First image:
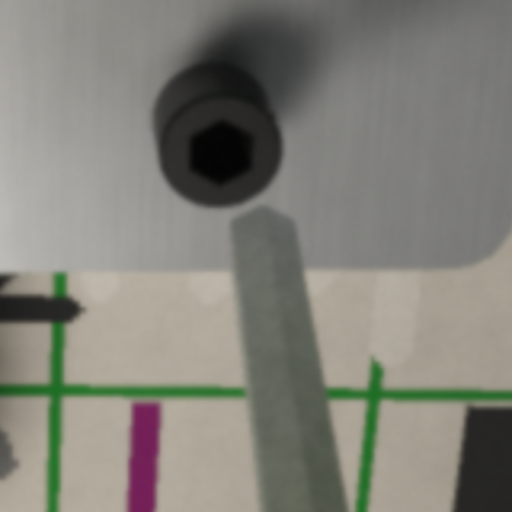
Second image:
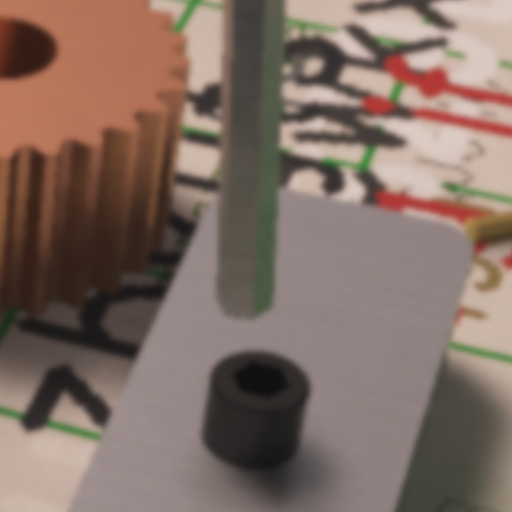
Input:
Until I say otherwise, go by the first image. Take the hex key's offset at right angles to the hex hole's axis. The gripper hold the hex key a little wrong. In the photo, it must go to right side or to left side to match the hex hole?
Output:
Left side
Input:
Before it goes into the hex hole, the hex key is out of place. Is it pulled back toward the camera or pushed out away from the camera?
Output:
Pushed out
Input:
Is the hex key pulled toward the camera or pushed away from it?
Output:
pushed
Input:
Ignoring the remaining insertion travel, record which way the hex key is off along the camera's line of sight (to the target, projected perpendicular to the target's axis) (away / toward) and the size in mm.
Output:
Away, 2.9 mm
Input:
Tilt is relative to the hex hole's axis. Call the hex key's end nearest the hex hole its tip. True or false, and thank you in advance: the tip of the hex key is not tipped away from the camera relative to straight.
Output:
True
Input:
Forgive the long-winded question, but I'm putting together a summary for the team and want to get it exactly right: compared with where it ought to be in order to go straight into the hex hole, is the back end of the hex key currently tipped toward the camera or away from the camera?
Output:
Away
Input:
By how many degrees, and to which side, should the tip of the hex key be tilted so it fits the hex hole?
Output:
4.3° to the left
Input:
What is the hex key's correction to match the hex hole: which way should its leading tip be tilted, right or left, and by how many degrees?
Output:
Left, 4.3 degrees
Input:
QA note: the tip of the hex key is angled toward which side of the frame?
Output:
Right
